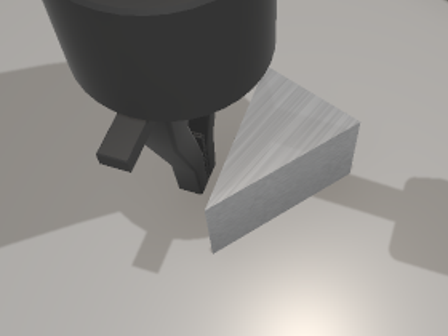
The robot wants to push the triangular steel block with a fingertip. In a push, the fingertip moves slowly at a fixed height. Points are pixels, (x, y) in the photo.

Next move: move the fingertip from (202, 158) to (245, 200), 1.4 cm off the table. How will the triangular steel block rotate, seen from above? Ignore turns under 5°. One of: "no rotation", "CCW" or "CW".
CCW
